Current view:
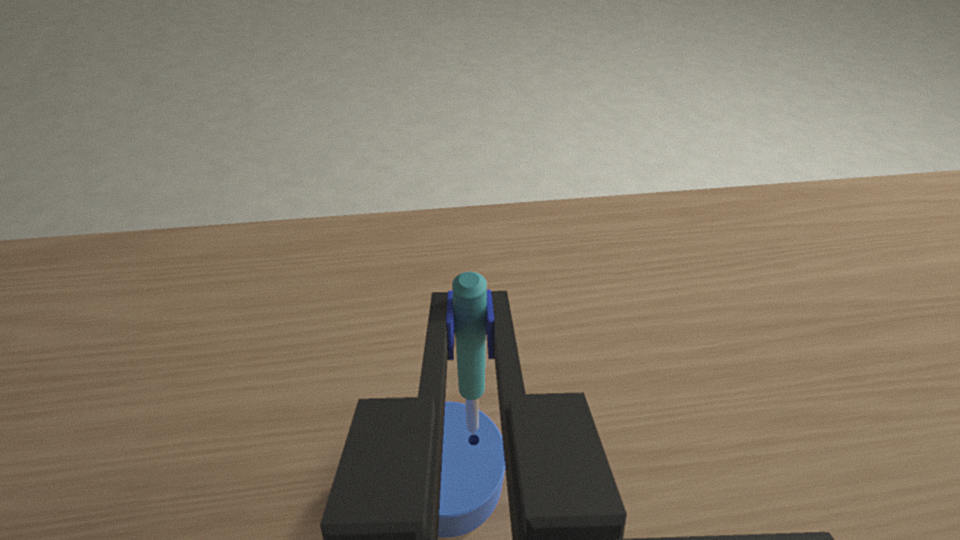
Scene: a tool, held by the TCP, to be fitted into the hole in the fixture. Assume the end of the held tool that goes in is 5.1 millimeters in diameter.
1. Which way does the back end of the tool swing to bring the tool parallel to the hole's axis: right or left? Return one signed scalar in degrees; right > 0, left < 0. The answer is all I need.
2
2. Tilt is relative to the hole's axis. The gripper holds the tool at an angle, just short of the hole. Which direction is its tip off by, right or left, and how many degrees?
Right, 2 degrees
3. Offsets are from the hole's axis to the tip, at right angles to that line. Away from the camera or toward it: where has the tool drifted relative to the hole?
Toward it
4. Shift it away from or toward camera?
Away
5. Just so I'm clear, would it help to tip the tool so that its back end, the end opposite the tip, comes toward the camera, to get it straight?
No
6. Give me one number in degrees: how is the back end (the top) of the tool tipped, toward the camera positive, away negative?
+2°
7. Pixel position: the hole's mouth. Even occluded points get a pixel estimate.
[473, 439]
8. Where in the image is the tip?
[472, 434]
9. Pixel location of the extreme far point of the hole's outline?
[474, 434]
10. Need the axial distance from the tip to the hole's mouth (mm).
18.3 mm
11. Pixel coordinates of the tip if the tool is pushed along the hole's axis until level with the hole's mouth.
[471, 452]
